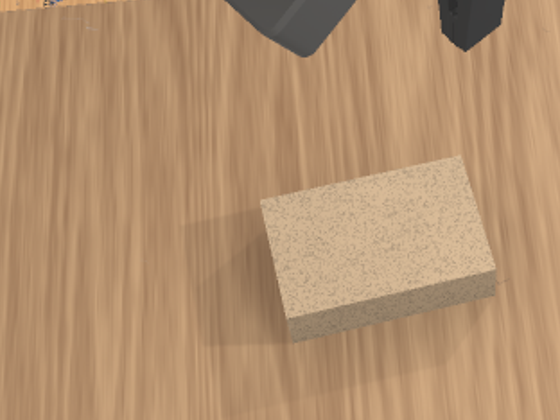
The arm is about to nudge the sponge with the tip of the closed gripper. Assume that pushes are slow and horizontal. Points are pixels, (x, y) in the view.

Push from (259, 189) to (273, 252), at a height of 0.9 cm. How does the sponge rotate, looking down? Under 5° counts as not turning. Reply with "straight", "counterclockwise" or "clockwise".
counterclockwise
